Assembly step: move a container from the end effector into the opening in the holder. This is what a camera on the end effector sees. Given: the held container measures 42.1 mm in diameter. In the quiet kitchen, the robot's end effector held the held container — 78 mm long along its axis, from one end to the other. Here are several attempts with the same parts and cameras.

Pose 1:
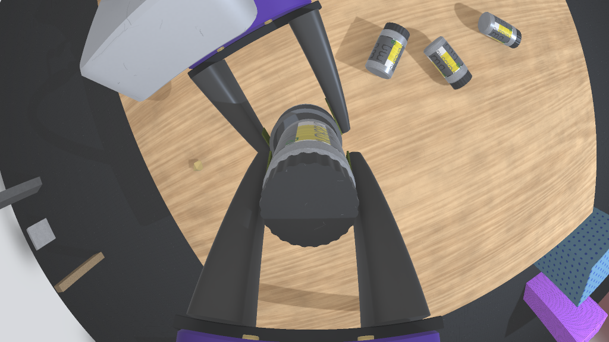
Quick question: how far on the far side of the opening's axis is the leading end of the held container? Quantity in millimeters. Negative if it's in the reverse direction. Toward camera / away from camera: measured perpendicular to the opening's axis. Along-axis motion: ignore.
0.1
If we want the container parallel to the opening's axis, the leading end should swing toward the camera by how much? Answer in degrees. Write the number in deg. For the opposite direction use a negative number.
0.1
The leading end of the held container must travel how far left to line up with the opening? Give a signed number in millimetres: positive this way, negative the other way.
2.3

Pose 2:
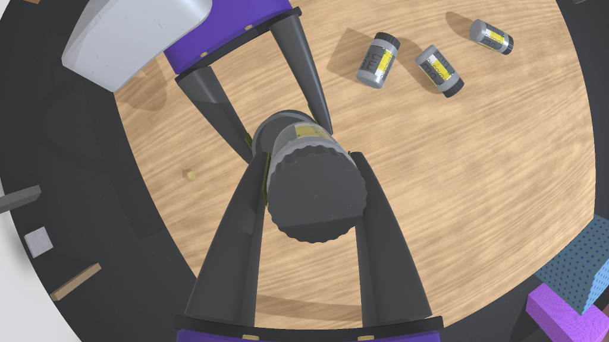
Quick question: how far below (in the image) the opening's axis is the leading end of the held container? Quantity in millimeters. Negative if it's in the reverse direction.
-0.2
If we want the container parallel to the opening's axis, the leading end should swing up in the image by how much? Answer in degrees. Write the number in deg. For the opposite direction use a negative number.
0.2
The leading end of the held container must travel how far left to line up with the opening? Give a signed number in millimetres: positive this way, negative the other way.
11.9

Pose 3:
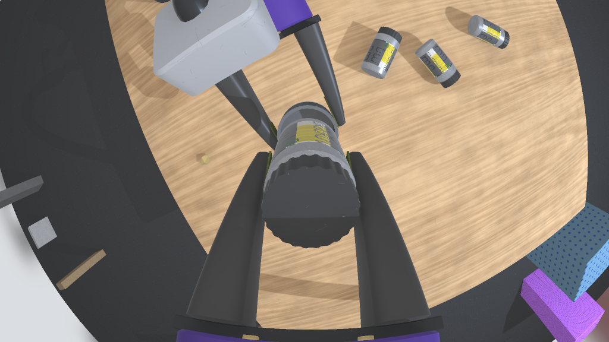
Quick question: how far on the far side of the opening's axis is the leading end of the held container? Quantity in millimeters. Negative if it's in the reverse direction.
-3.0
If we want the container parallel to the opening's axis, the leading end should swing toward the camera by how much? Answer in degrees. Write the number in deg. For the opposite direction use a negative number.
-0.9
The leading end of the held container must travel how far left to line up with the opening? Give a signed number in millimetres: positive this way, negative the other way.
0.1

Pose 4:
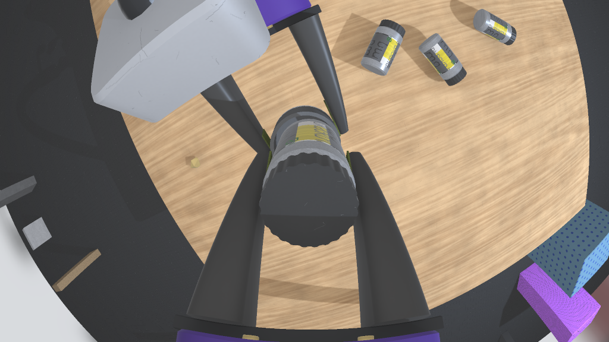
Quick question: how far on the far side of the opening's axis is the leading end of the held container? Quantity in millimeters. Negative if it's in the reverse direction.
-2.9
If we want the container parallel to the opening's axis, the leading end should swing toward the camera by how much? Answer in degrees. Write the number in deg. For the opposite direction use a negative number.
2.2
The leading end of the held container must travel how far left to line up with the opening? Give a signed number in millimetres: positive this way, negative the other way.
2.5

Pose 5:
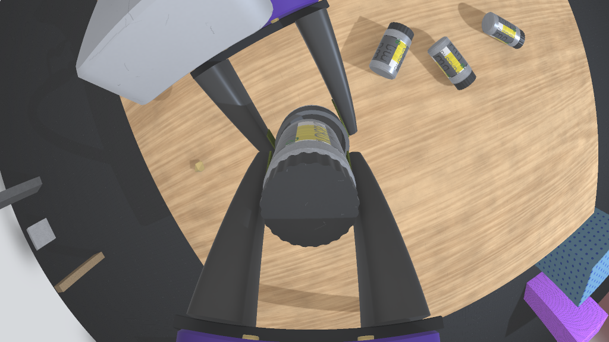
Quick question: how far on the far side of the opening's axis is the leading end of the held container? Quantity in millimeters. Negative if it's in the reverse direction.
-0.2
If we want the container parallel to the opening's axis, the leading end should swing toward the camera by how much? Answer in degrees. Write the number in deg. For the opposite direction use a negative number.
0.3
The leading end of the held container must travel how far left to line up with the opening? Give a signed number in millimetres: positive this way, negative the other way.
-2.5

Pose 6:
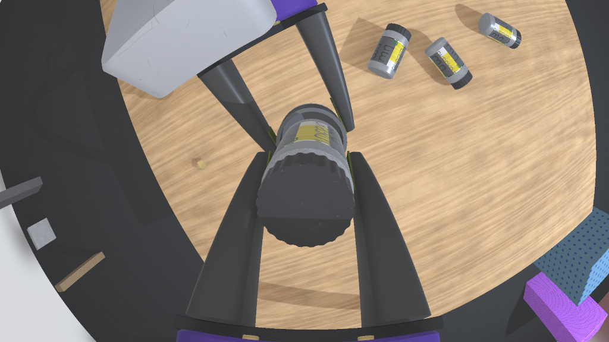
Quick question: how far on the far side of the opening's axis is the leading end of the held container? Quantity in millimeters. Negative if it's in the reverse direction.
-0.1
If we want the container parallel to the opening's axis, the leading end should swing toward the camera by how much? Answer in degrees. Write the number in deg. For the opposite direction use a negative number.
0.0
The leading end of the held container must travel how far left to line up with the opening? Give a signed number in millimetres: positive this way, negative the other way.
0.0
